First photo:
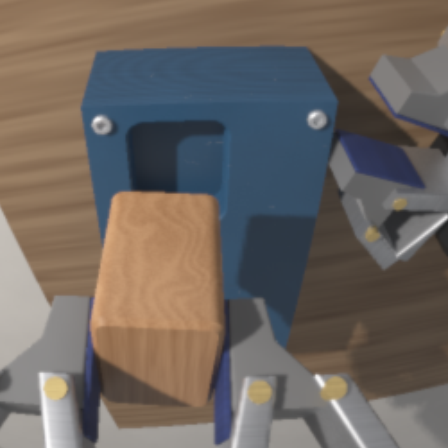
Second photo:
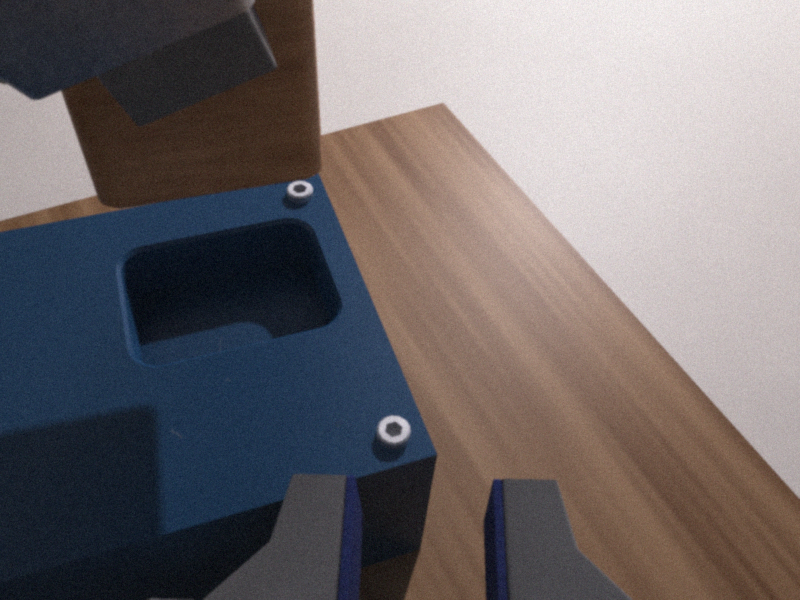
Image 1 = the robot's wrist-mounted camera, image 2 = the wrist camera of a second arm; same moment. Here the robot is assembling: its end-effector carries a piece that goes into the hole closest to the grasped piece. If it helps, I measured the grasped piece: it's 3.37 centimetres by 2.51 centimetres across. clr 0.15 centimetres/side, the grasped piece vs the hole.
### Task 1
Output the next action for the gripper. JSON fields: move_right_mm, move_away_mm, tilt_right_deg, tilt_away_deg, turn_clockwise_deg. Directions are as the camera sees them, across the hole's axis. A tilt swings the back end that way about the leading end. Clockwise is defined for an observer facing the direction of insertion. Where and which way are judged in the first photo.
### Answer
{"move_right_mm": 4.2, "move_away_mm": 1.0, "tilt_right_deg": 2, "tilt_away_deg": 0, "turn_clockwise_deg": -3}

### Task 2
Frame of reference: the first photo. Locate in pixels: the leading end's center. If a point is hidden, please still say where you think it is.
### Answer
(164, 241)

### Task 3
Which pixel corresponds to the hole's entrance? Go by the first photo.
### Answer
(179, 176)

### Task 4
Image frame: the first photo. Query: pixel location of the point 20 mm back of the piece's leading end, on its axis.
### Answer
(160, 303)

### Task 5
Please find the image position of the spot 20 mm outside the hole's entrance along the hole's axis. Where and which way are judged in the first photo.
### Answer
(180, 222)

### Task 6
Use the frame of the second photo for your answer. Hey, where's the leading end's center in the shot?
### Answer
(207, 149)

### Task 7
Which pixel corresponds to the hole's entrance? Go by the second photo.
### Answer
(227, 285)

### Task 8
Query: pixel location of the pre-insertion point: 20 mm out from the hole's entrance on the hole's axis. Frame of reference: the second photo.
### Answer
(212, 205)

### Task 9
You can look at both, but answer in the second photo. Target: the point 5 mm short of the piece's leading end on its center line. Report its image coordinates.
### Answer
(202, 123)

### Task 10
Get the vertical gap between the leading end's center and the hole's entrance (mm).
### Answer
28.2

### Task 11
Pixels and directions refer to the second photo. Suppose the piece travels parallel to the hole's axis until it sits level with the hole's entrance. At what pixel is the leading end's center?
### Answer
(229, 268)

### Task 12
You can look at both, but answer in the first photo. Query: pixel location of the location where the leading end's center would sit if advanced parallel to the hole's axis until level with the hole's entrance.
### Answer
(165, 173)
